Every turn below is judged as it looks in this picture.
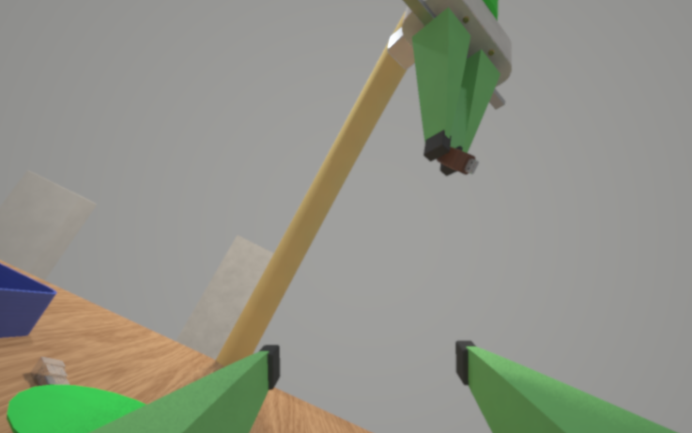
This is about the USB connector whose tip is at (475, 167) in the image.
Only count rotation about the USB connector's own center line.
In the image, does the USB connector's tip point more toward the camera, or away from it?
Toward
